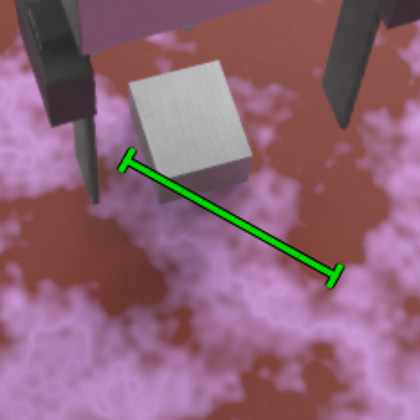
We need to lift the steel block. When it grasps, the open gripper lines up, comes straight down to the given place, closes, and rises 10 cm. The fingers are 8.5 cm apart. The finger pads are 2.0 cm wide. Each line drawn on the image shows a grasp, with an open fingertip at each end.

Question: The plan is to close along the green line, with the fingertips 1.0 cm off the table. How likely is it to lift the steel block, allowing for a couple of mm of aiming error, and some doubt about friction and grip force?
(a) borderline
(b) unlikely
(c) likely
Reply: b
